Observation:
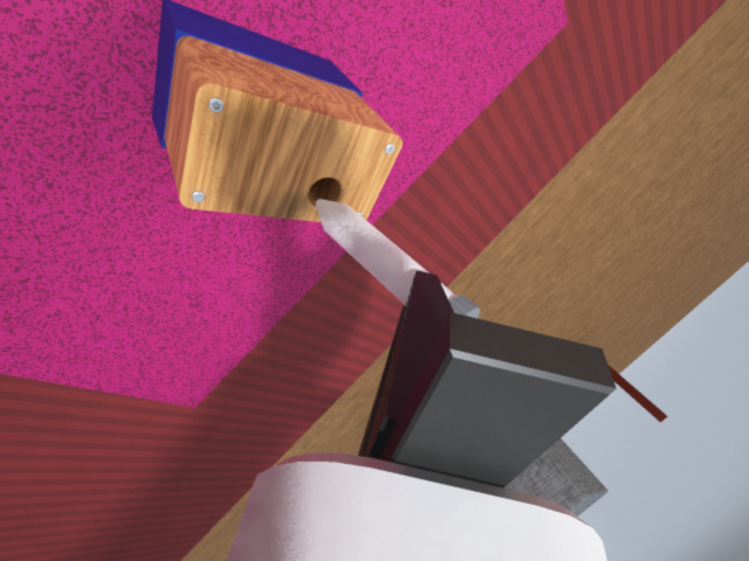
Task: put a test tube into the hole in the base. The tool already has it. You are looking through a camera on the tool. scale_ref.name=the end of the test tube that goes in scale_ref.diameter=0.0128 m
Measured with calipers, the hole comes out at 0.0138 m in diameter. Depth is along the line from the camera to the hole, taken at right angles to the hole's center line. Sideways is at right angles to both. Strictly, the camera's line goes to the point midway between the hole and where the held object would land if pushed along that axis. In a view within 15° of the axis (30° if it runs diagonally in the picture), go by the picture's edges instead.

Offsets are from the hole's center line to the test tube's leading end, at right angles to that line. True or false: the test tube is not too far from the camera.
True

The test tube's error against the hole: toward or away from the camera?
Toward

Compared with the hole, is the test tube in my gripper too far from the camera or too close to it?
It's too close to the camera.

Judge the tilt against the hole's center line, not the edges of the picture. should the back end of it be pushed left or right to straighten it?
left

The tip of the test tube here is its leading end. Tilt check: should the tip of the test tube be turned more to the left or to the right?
right

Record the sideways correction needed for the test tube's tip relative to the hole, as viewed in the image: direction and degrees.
Right, 13°

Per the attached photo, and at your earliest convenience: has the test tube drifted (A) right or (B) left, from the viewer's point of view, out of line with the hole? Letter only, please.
B

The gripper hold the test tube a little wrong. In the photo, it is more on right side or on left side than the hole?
Left side

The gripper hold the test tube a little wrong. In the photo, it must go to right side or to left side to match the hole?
Right side

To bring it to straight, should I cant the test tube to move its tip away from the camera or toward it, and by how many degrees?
Tip away from the camera, 8°

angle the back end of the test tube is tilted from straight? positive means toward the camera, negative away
-8°

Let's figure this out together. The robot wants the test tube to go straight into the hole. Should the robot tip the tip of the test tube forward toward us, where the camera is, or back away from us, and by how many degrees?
Back away from us, 8 degrees.
